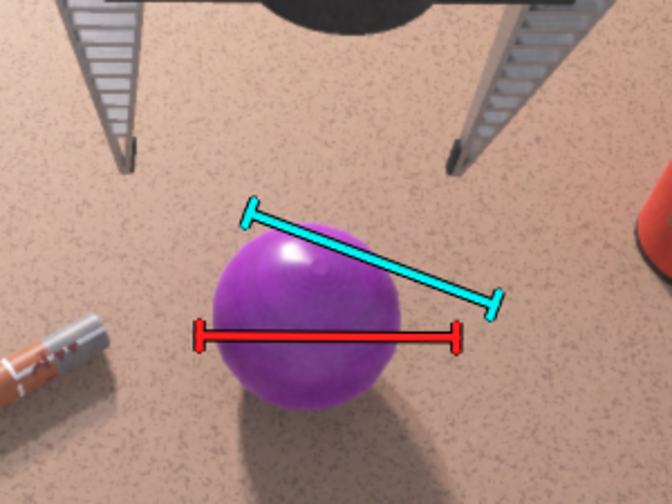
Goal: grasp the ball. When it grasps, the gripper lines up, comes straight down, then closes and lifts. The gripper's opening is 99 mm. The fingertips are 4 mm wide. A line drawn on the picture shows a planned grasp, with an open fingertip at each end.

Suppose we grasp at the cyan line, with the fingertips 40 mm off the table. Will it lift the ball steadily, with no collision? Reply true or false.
false
